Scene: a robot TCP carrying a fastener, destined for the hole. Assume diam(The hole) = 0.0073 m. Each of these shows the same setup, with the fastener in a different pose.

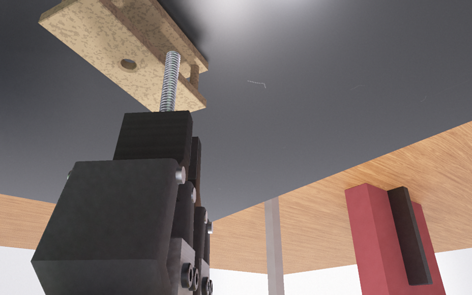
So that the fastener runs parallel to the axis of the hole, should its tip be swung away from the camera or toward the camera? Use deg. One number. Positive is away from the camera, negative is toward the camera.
0

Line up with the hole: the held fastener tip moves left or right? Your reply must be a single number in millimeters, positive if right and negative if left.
-18.3

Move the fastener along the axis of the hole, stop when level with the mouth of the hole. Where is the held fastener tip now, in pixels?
(173, 51)

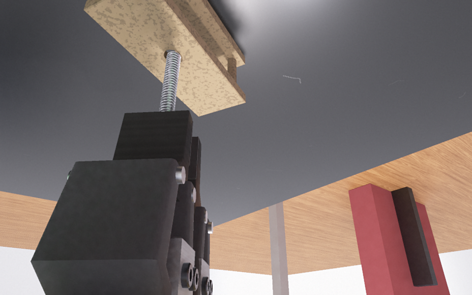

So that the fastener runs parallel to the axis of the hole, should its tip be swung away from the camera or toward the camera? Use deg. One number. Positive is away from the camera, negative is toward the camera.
0

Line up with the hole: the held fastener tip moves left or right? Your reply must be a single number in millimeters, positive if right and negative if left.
-0.8

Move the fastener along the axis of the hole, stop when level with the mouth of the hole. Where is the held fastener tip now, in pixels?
(174, 55)

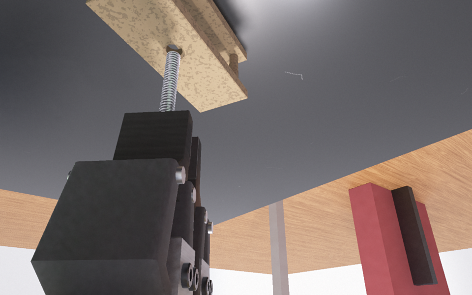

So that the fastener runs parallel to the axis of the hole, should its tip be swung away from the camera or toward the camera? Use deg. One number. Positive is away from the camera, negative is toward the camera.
0

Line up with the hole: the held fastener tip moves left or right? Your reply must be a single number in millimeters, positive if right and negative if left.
0.0

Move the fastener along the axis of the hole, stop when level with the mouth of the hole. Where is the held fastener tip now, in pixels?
(173, 52)

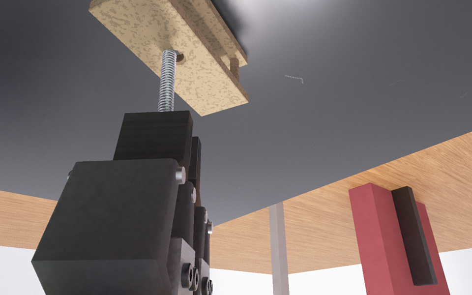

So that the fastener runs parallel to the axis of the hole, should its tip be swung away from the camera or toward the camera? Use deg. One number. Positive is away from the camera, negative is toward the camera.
1

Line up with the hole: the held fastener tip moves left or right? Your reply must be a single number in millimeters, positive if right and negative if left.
2.8

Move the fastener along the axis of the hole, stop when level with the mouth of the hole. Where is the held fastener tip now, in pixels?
(169, 53)

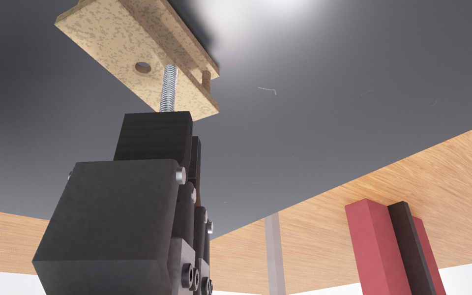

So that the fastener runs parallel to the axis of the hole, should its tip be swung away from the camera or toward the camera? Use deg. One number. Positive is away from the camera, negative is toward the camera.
-8

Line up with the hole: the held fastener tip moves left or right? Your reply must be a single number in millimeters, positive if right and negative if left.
-12.1

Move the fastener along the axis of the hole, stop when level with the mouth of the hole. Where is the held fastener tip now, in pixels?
(171, 68)
